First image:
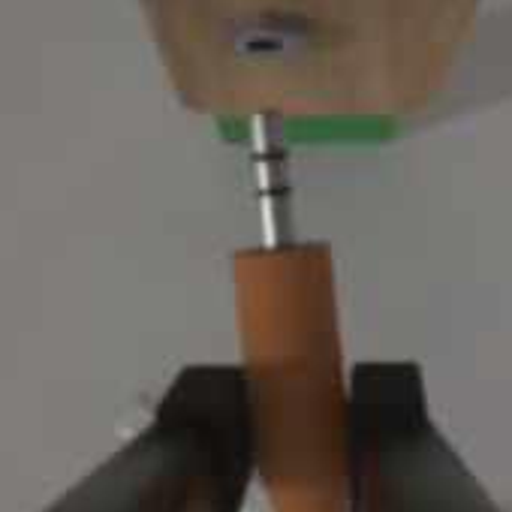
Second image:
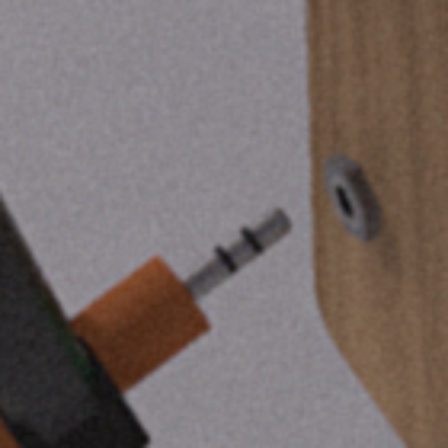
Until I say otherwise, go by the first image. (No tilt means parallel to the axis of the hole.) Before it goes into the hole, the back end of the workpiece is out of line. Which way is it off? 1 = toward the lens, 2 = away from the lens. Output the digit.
2
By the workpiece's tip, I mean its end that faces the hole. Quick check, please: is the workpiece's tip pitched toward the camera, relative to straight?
Yes
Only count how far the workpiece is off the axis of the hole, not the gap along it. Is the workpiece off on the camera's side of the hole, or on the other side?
the camera's side
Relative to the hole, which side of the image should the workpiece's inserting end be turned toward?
Right
